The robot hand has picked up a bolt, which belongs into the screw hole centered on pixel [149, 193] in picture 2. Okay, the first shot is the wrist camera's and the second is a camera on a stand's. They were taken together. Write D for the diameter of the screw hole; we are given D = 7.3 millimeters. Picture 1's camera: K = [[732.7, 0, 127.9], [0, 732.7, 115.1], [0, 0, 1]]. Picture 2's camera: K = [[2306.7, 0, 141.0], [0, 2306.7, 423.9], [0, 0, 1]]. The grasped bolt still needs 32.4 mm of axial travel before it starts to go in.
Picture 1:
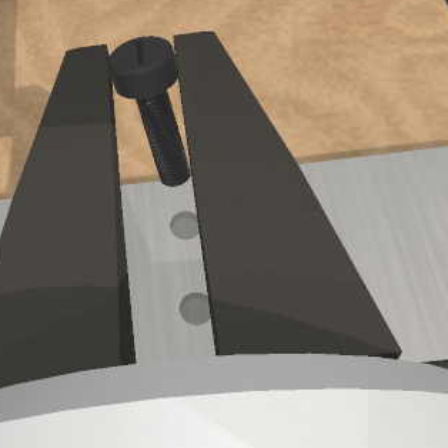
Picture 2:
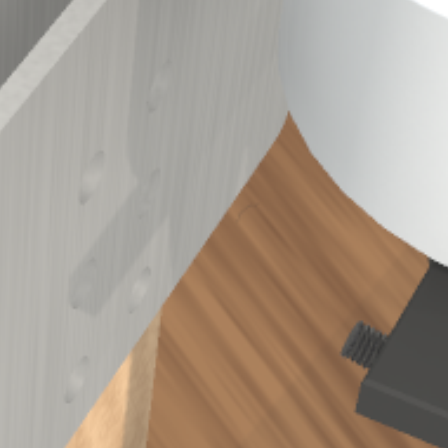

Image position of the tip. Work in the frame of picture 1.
[175, 176]
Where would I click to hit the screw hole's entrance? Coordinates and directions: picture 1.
[196, 308]
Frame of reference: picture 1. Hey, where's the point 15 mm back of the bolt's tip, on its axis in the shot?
[157, 113]
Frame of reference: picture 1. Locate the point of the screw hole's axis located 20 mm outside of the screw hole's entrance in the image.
[191, 268]
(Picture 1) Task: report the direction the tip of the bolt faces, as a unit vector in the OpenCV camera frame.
[0.26, 0.79, 0.56]
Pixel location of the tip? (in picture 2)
[350, 338]
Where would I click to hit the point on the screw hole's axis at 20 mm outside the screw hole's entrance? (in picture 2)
[279, 245]
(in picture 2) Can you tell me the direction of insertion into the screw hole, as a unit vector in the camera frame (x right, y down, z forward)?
[-0.89, -0.38, 0.24]
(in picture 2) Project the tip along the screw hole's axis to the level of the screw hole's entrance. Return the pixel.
[145, 254]
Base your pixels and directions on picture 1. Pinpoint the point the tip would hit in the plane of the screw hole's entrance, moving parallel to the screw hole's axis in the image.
[185, 252]
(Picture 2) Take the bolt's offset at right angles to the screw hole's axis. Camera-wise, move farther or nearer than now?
Nearer
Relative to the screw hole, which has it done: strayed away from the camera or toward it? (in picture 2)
away
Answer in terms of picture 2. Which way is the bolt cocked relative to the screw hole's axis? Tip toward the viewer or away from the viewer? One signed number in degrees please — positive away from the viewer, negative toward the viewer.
-18.6
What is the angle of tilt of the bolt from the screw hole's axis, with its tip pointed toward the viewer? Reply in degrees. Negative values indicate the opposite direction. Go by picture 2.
+18.6
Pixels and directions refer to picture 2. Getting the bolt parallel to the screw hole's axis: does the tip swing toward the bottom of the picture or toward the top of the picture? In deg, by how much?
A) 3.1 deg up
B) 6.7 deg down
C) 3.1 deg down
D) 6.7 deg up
B
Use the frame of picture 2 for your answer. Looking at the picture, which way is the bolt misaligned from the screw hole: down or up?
Down
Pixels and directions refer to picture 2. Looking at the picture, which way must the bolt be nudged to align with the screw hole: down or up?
Up
